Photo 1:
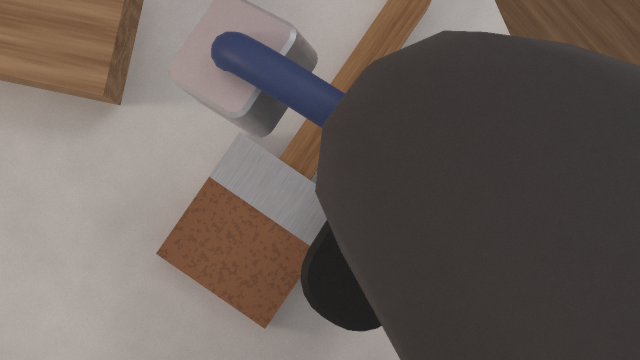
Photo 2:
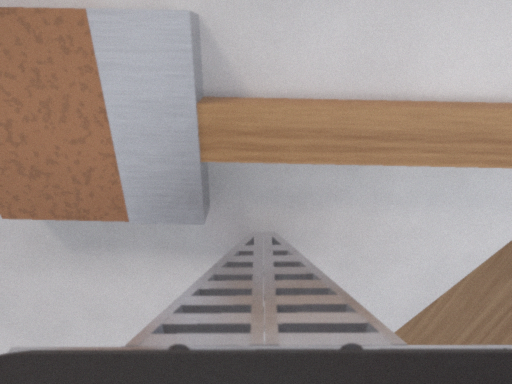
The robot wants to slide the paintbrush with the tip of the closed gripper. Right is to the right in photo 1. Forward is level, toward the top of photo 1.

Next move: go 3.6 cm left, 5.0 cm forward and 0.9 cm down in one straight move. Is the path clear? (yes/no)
no
